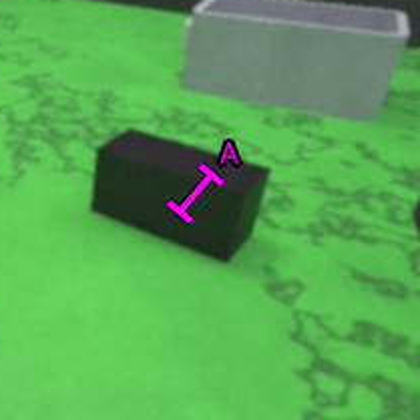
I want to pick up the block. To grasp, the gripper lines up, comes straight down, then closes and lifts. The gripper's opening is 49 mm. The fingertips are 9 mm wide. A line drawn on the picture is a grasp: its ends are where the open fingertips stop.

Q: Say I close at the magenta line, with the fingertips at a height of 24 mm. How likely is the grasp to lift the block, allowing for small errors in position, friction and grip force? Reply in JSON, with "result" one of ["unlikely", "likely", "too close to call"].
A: {"result": "likely"}
